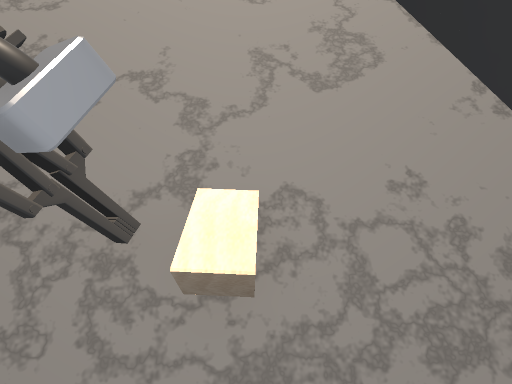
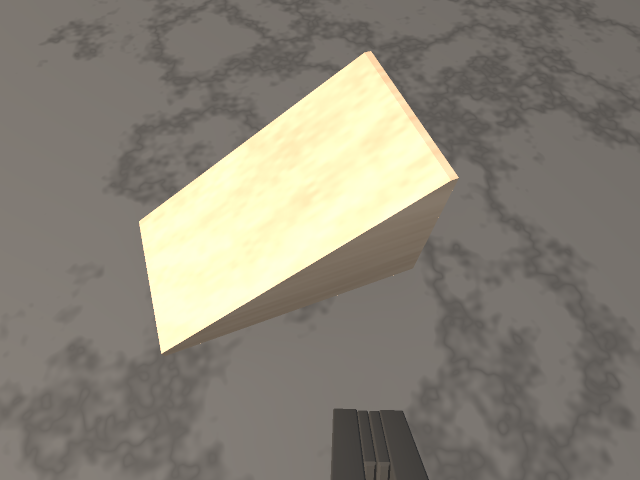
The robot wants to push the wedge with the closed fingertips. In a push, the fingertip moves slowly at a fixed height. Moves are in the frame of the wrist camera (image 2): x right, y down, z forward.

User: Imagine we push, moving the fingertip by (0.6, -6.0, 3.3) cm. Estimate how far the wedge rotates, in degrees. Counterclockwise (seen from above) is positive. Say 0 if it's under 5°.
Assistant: 31
